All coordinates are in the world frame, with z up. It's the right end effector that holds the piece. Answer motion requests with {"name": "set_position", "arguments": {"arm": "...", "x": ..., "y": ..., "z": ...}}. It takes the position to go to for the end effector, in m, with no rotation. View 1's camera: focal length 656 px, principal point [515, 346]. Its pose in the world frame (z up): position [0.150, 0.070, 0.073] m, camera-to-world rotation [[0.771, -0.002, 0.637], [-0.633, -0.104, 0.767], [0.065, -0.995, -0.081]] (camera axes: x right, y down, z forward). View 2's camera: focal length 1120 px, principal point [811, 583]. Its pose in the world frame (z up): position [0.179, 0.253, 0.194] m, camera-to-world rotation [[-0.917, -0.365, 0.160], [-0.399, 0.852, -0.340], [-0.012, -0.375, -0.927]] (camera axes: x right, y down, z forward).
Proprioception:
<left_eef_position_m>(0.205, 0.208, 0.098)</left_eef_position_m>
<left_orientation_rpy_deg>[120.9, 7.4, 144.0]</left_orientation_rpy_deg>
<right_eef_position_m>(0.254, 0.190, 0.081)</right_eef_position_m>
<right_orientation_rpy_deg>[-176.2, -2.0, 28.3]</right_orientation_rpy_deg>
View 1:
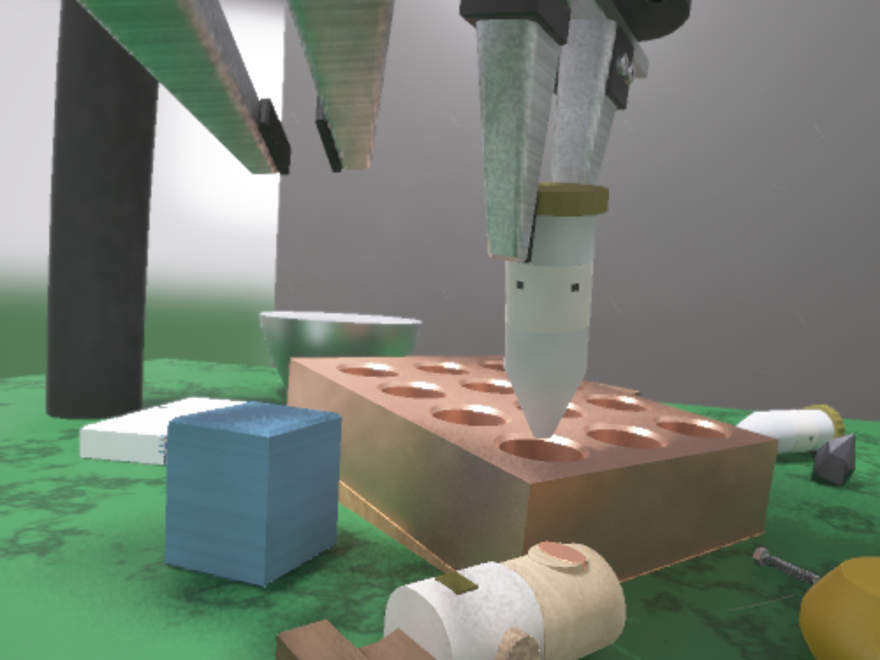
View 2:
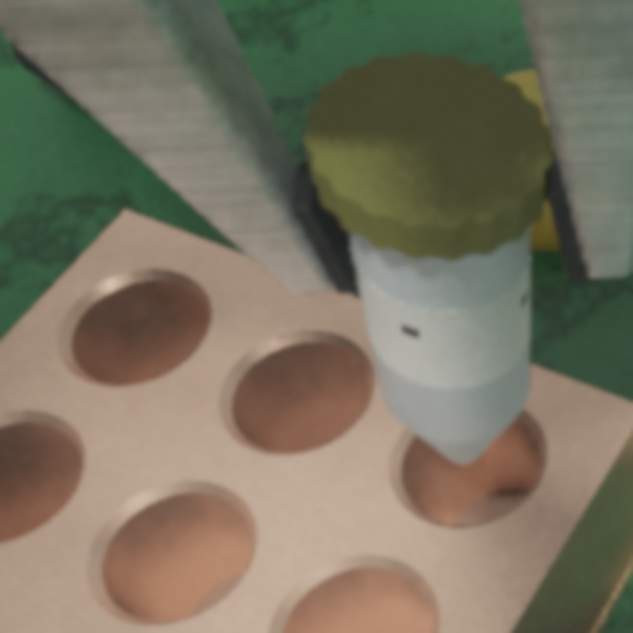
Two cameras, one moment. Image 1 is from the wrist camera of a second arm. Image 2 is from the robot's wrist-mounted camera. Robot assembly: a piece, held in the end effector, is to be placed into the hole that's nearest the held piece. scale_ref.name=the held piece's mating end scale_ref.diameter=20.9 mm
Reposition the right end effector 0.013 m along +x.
{"name": "set_position", "arguments": {"arm": "right", "x": 0.267, "y": 0.190, "z": 0.081}}
